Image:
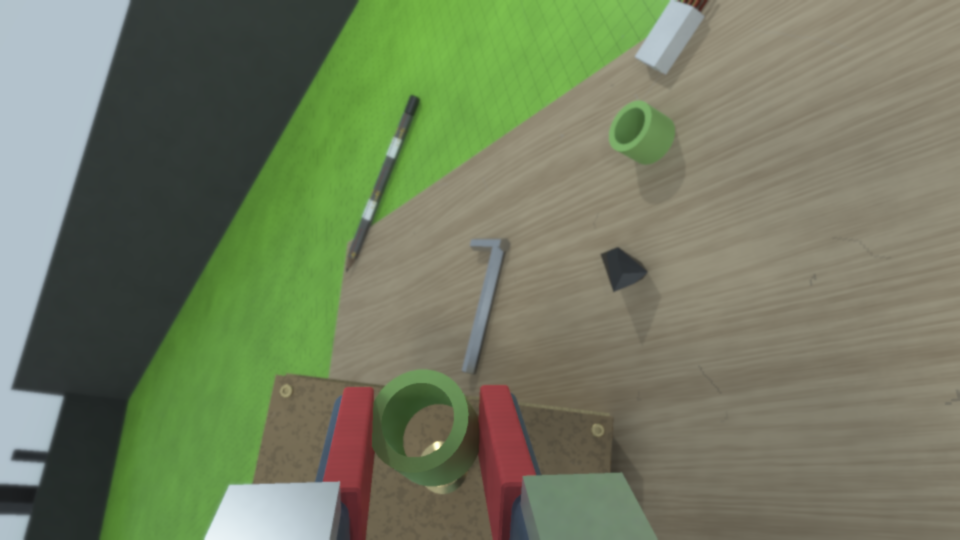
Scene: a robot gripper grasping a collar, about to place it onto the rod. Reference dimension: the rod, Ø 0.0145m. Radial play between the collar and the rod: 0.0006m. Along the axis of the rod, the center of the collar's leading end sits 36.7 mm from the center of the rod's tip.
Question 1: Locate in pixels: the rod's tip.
[442, 467]
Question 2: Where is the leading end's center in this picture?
[436, 437]
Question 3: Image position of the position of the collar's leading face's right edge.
[482, 435]
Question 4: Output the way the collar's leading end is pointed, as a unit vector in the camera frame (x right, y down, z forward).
[0.19, 0.49, 0.85]
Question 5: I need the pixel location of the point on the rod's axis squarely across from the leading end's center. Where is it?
[434, 473]
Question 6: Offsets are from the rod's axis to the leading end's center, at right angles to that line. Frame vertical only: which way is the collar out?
Toward the top
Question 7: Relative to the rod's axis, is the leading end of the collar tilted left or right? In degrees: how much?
Right, 11°
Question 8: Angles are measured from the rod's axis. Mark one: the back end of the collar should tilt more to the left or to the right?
right
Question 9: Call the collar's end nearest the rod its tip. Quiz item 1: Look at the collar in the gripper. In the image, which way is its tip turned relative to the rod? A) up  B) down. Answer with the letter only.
B
